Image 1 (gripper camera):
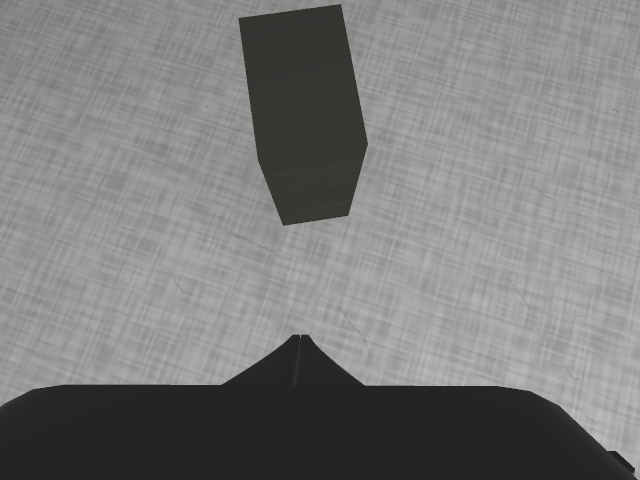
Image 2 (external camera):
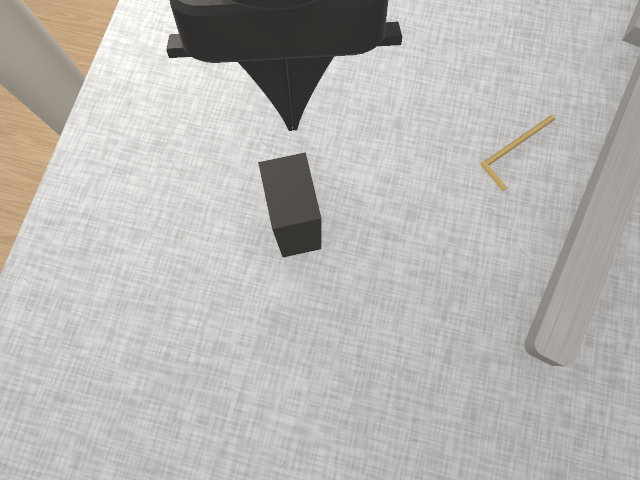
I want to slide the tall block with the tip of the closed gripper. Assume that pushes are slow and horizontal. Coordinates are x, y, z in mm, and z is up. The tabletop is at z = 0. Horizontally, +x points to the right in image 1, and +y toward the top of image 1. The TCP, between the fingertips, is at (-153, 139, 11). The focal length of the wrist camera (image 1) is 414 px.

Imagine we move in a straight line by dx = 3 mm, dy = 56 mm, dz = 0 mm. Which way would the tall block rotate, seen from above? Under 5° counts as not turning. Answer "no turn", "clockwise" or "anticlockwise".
no turn
